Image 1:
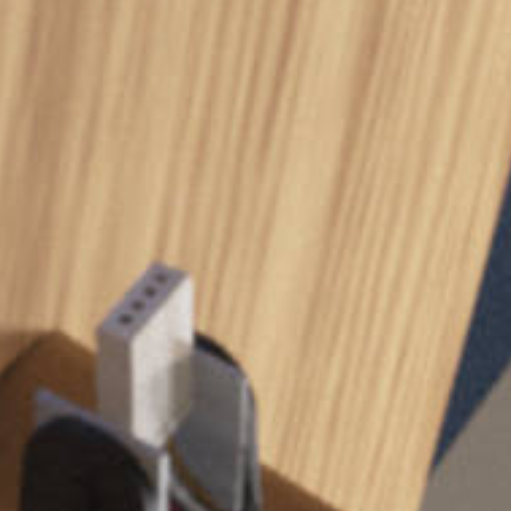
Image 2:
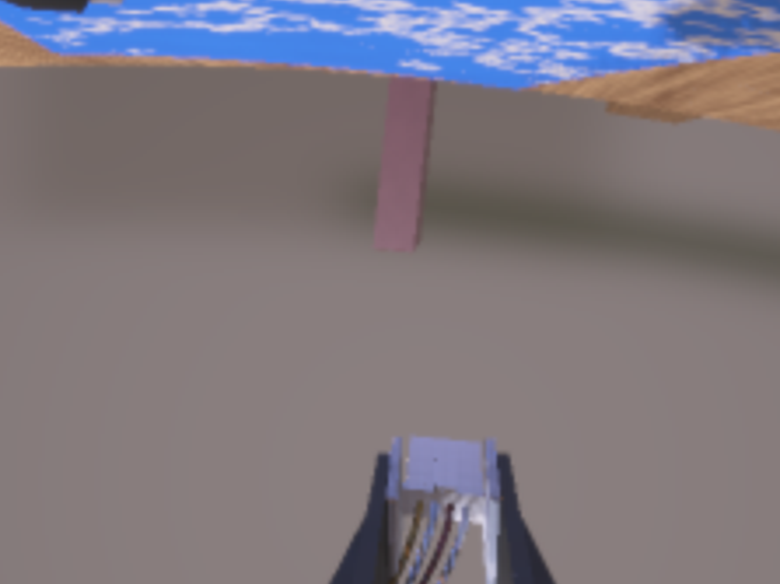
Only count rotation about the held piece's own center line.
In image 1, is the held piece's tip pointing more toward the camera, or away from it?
toward

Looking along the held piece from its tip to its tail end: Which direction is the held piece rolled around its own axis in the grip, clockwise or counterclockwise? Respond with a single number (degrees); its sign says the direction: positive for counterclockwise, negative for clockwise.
6

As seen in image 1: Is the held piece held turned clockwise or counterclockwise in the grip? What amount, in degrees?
counterclockwise, 6°
